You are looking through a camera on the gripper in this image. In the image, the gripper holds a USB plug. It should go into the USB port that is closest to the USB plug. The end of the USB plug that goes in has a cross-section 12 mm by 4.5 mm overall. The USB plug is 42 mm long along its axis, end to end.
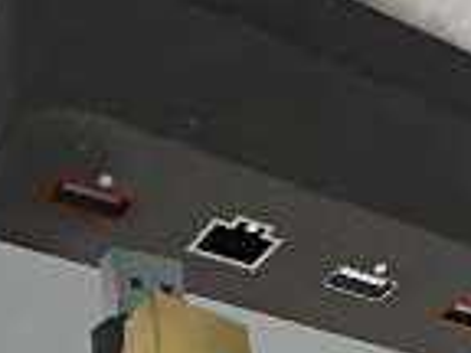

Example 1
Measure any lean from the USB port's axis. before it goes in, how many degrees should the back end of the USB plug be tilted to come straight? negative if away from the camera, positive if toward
+10°

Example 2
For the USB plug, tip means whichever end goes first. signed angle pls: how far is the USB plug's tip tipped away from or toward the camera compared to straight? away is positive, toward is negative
-10°

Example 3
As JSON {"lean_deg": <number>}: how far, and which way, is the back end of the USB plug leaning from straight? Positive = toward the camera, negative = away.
{"lean_deg": -10}

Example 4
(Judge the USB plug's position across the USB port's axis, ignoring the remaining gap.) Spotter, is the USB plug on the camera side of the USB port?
No

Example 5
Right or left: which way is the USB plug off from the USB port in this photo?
It's off to the right.

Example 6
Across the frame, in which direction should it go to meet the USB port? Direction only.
left
